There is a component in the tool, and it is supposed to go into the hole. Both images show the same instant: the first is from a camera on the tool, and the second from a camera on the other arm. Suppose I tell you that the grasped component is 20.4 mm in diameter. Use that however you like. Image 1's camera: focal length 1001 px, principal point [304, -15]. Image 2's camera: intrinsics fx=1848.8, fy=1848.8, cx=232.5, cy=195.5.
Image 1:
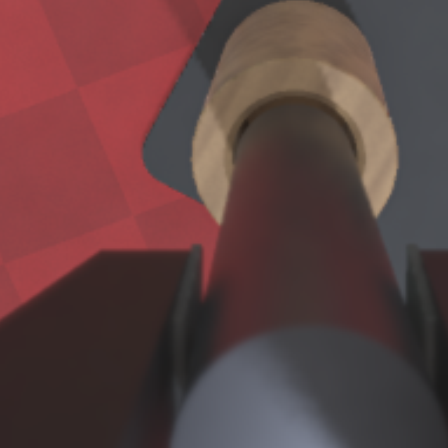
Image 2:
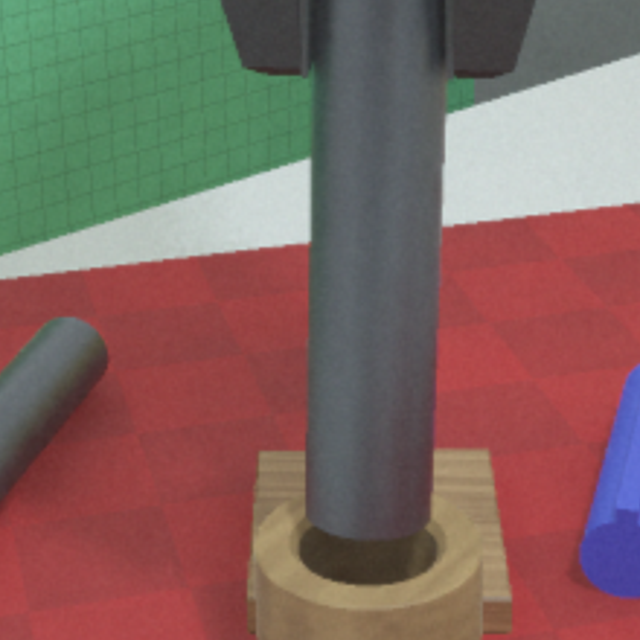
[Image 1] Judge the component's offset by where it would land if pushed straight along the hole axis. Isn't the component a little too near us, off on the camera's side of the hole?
Yes
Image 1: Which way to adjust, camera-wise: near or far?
Far.
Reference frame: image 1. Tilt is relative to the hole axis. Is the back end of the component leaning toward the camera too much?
Yes
